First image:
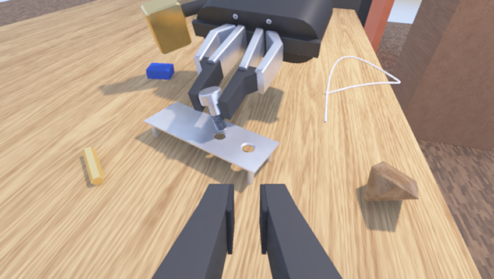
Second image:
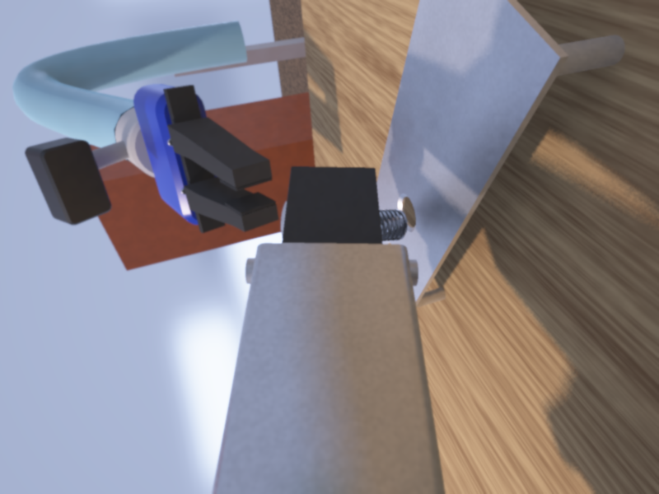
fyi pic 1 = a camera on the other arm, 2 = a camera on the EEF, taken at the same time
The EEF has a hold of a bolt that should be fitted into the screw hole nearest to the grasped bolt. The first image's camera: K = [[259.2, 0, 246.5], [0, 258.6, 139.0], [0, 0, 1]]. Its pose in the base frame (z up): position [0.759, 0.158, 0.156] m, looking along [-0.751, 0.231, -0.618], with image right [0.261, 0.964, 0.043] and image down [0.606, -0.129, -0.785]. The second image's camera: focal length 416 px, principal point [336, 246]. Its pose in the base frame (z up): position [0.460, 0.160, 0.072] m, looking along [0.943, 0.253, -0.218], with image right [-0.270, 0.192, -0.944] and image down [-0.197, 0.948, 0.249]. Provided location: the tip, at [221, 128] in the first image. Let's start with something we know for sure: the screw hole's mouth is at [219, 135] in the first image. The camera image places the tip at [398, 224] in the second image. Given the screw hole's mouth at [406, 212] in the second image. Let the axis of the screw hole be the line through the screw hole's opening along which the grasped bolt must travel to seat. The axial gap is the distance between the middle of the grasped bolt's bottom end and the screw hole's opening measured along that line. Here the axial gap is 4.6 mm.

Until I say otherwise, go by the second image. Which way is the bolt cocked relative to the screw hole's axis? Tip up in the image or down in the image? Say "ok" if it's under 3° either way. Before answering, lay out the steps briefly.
Tip at [398, 224]
10 mm back along its center line: [371, 225]
If it were straight, that would be at [369, 232]
The difference has a component of 5.8 px up in the image
At about 3.28 px/mm, that's 5.8 / 3.28 = 1.8 mm
Its back end leans asin(1.8 / 10) = 10° that way, so its tip points down in the image
Answer: down
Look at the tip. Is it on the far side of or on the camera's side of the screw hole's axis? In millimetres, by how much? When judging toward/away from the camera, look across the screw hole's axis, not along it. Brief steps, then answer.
The second image: tip at [398, 224], screw hole at [406, 212]
The first image: tip at [221, 128], screw hole at [219, 135]
Let g be the gap along the axis, d the offset away from the second image's camera, and s the offset downward in the second image
s ≈ 3.0 mm
In the second image it looks 3.2 mm out along the axis: 0.92 g + 0.39 d = 3.2
In the first image it looks 5.7 mm out along the axis: 0.79 g - 0.56 d + 0.24 s = 5.7
Solving: g = 4.5 mm, d = -2.5 mm
Answer: camera's side, 2.5 mm
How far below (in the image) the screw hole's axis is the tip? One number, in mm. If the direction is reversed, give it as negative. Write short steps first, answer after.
Tip at [398, 224], screw hole at [406, 212]
Gap along the axis ≈ 4.6 mm
Pushed straight in, it lands at [412, 221]
Its miss has a component of 9.6 px down in the image
Scale that way ≈ 3.15 px/mm
Offset = 9.6 / 3.15 = 3.0 mm
Answer: +3.0
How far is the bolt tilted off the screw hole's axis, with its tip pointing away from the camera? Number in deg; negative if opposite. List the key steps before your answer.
Tip at [398, 224]
10 mm back along its center line: [371, 225]
If it were straight, that would be at [369, 232]
The difference has a component of 2.6 px towards the camera
At about 1.0 px/mm, that's 2.6 / 1.0 = 2.6 mm
Its back end leans asin(2.6 / 10) = 15° that way, so its tip points away from the camera
Answer: +15
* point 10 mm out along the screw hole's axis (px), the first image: [219, 126]
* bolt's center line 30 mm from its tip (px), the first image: [211, 97]
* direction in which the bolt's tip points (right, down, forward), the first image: [0.24, 0.84, 0.49]
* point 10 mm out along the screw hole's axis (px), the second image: [377, 220]
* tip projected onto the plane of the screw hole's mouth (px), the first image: [221, 133]
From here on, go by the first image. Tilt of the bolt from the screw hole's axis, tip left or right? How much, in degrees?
right, 15°
